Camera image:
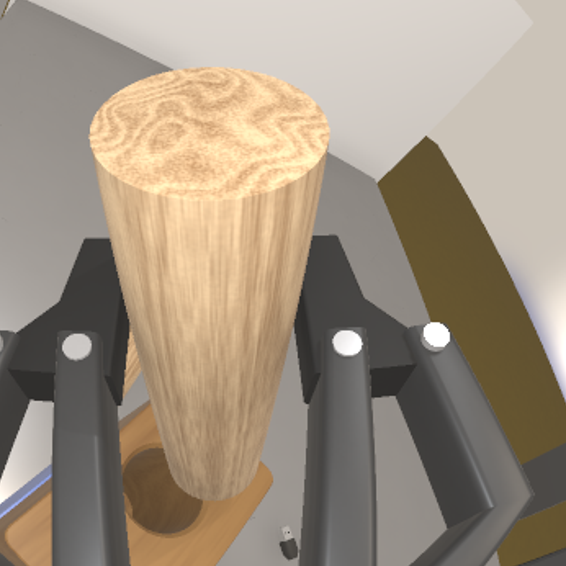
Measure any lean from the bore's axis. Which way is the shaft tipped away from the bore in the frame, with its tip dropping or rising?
dropping
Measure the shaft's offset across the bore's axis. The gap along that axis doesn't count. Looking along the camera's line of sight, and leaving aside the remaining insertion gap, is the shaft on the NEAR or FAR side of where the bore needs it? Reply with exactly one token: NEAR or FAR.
FAR
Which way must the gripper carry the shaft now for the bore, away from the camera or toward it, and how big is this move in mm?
Toward the camera, 15.8 mm.
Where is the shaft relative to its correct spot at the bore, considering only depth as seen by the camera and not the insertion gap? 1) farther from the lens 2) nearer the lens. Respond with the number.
1
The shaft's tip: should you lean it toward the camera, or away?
toward
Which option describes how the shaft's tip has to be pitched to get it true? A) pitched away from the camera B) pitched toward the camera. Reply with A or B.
B
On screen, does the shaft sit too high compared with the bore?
Yes
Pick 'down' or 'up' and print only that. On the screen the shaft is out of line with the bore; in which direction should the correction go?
down
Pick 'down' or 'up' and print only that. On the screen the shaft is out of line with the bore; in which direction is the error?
up
